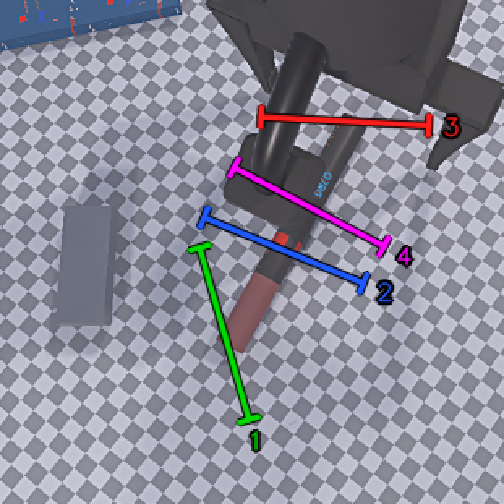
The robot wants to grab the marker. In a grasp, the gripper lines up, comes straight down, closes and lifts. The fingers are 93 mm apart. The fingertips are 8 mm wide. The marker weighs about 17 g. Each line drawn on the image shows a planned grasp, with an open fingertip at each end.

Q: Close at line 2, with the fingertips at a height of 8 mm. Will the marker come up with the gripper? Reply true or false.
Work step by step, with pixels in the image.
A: Open fingertips: (204, 217) and (363, 283)
Way in: clear.
The fingers overlap it by 8 mm from their tips.
Width at the pads: 16 mm
Once gripped, the pads press on it about 5° from head-on.
Weight: about 17 g
Center of mass: (293, 230), 12 mm horizontally from the middle of where it's gripped
The pads can hold that.
Answer: true
